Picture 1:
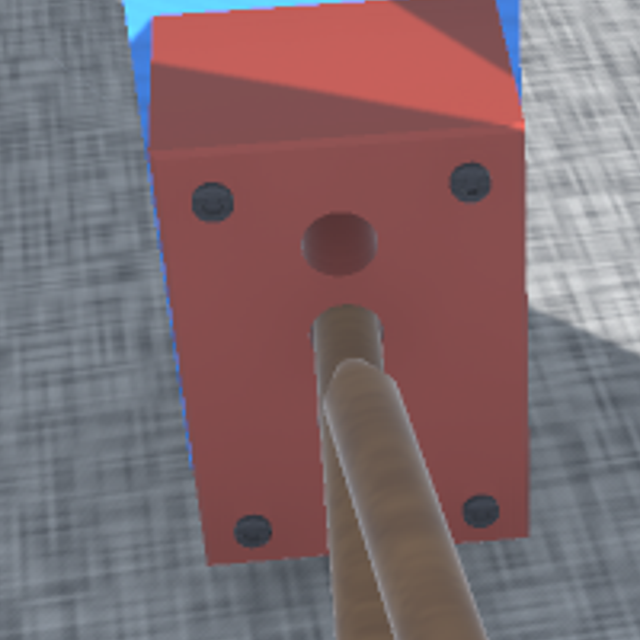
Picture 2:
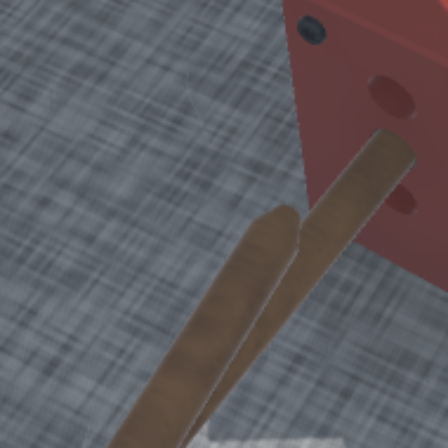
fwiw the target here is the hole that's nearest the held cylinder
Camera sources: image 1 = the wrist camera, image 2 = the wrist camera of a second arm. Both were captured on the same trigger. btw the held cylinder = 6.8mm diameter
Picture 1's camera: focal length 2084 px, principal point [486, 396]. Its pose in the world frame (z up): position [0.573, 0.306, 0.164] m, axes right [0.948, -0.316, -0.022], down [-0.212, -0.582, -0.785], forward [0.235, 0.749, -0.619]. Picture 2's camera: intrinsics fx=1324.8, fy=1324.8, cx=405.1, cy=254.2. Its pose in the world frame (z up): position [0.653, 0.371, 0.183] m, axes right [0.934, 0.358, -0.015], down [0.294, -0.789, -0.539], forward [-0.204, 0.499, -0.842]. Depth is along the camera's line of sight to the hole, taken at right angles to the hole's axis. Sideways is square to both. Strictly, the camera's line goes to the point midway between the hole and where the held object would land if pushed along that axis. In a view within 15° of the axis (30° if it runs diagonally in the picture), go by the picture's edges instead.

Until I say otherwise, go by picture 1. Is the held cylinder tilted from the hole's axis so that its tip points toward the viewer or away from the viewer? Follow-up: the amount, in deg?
0 degrees

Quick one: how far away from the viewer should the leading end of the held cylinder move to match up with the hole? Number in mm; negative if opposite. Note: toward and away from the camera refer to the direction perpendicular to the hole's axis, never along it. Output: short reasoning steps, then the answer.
Picture 1: tip at [352, 372], hole at [339, 244]
Picture 2: tip at [289, 212], hole at [391, 97]
Let g be the gap along the axis, d the offset away from picture 1's camera, and s the offset to the right in picture 1
s ≈ 0.0 mm
In picture 1 it looks 11.4 mm out along the axis: 0.56 g + 0.83 d = 11.4
In picture 2 it looks 18.6 mm out along the axis: 0.85 g + 0.47 d - 0.23 s = 18.6
Solving: g = 22.8 mm, d = -1.6 mm
=> 1.6

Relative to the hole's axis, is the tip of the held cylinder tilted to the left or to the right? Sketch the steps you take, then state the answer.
Tip at [352, 372]
30 mm back along its center line: [427, 597]
If it were straight, that would be at [374, 605]
The difference has a component of 53.4 px to the right
At about 12.85 px/mm, that's 53.4 / 12.85 = 4.2 mm
Its back end leans asin(4.2 / 30) = 8° that way, so its tip points to the left
=> left
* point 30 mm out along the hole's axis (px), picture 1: [358, 437]
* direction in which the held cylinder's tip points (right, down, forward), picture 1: [-0.24, -0.59, 0.77]
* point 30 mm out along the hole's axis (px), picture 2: [252, 263]
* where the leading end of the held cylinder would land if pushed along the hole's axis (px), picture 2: [391, 91]
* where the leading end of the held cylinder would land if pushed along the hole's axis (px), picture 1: [339, 233]
